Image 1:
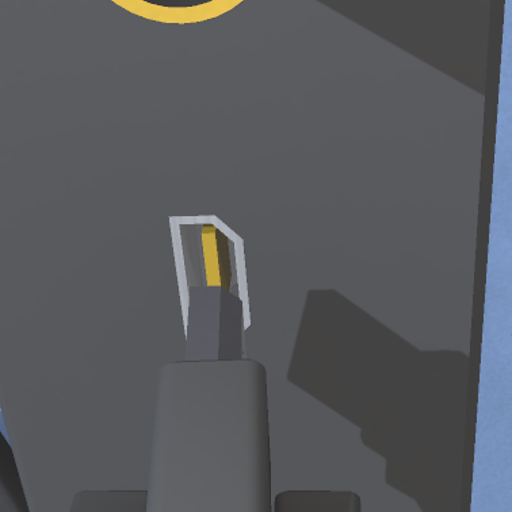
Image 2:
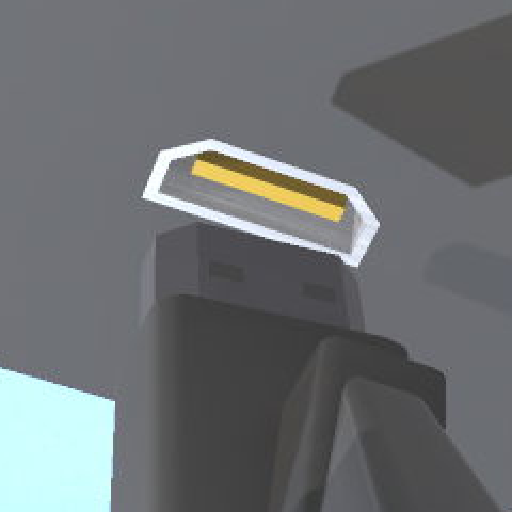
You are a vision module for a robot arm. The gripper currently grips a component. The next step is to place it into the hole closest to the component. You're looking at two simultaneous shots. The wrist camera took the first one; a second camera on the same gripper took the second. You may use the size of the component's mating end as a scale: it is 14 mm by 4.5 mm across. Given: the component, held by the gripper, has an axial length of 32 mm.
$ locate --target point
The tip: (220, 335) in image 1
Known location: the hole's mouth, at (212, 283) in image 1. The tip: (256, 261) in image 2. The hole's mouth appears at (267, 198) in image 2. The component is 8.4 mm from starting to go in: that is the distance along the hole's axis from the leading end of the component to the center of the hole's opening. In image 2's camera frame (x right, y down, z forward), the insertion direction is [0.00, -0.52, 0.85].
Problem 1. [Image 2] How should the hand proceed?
Tilt the component's rear end 10 deg left, pivoting on its tip. Roll it 2 deg counterclockwise, as seen from its rear end. Move the component 2 mm farther from the camera. Then push it straight in.
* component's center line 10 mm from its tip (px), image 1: (217, 425)
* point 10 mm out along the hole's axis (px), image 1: (201, 349)
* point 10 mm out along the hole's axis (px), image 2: (248, 296)
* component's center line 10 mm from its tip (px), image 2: (264, 376)
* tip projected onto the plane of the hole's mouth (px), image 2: (271, 180)
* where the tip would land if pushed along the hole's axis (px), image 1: (228, 281)

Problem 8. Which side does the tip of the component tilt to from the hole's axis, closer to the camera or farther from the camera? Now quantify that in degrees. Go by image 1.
9 deg closer

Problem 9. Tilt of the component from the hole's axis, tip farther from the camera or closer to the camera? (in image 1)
closer

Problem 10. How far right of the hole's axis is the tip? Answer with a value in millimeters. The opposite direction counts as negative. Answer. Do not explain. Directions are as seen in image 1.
+2
